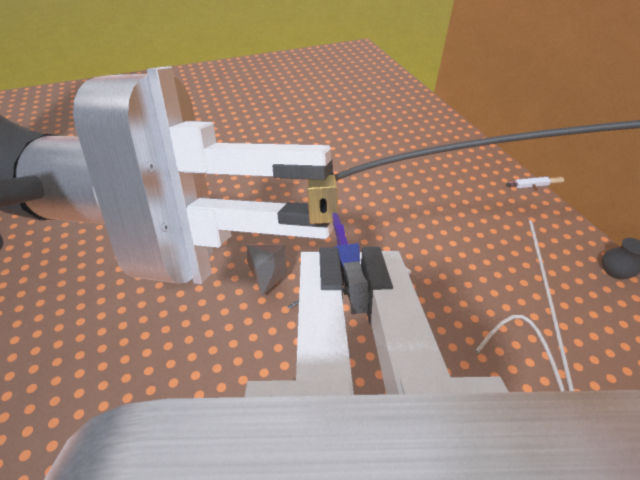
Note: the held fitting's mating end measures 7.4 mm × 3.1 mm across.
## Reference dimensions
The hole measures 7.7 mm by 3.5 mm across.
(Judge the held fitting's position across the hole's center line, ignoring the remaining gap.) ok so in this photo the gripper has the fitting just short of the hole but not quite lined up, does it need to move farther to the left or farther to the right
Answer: farther to the left
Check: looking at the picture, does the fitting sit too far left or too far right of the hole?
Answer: Too far right
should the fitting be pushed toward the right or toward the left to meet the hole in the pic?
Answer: toward the left
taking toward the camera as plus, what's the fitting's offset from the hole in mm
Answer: -6.2 mm
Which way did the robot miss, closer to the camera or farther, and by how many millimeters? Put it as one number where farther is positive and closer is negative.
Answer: +6.2 mm
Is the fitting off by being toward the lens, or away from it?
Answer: Away from the lens, 6.2 mm.
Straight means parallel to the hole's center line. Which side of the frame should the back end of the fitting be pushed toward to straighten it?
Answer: Left
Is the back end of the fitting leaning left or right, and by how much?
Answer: Right, 3°
